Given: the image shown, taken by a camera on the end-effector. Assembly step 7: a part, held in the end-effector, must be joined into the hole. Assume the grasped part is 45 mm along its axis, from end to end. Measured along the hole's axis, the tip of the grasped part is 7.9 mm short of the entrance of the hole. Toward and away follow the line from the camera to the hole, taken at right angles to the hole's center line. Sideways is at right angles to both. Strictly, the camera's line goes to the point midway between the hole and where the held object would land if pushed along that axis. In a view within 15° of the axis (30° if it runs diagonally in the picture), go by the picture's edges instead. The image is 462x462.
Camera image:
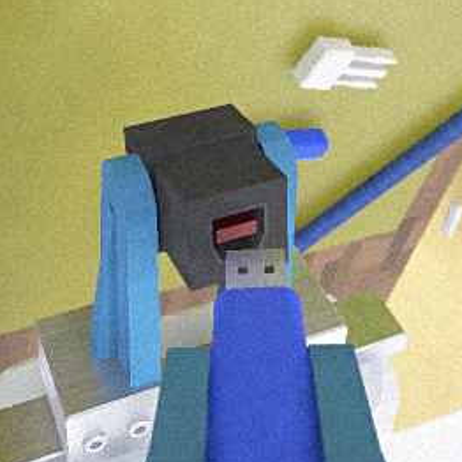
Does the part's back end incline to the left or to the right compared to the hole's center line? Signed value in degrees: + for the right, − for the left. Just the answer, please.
-18
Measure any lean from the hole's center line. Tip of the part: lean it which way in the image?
Left
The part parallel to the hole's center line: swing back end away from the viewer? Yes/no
Yes
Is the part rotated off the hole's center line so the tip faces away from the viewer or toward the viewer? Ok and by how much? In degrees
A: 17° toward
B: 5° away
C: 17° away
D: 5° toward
C
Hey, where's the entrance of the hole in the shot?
(238, 234)
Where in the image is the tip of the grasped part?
(256, 271)
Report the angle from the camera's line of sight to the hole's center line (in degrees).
40°
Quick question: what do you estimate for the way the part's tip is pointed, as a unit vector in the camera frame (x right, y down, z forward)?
[0.01, -0.34, 0.94]
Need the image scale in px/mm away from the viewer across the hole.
5.2
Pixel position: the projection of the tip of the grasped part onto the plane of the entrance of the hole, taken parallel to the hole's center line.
(233, 242)
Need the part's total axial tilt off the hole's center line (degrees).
24°
